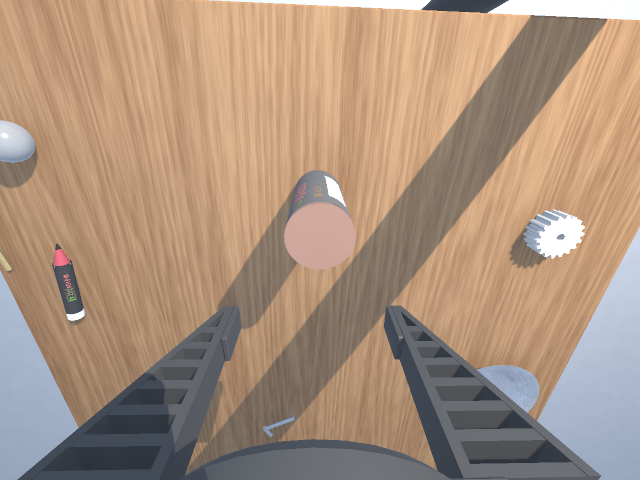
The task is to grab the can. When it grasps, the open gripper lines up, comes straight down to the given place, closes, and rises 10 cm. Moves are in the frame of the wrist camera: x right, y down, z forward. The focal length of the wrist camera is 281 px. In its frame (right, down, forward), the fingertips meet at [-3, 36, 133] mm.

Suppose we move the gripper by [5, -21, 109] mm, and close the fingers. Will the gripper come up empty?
Yes.
